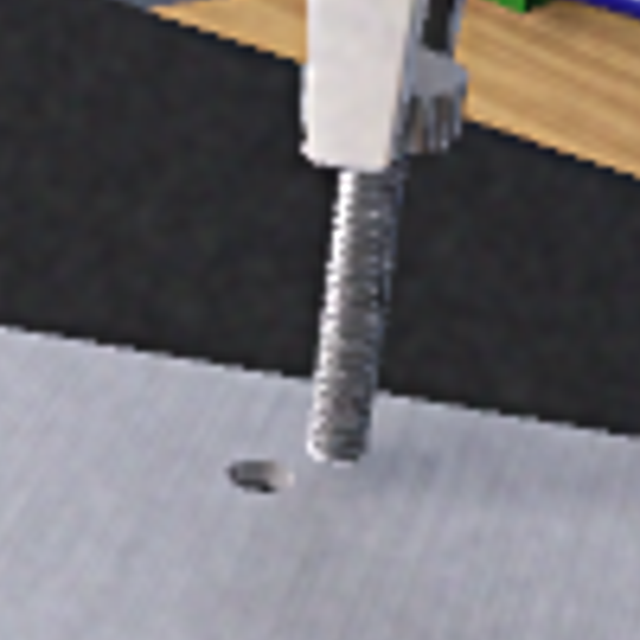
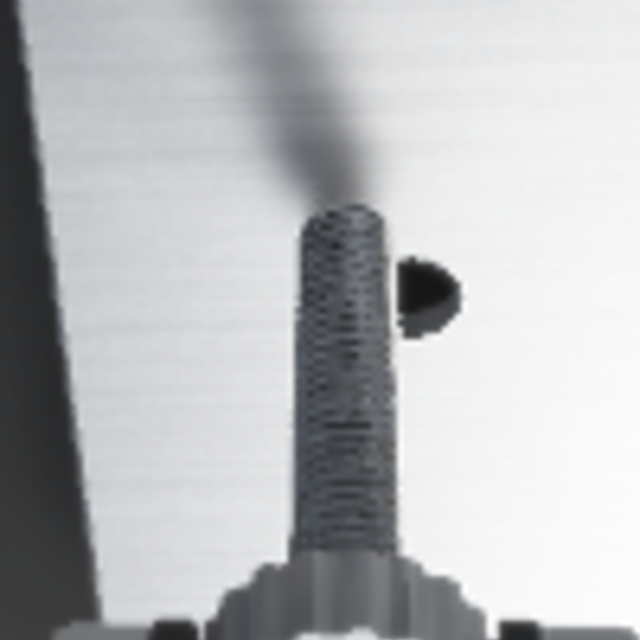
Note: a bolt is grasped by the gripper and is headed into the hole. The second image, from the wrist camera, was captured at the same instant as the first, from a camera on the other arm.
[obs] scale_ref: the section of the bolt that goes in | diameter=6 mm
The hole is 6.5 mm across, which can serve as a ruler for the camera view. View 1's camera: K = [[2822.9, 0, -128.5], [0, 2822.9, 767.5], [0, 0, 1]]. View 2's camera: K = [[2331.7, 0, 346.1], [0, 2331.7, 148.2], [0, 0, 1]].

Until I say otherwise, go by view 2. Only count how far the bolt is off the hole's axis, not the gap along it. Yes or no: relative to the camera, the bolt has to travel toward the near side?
No

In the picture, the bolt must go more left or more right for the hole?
More right

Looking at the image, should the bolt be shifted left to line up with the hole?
No

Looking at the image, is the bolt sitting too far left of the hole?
Yes
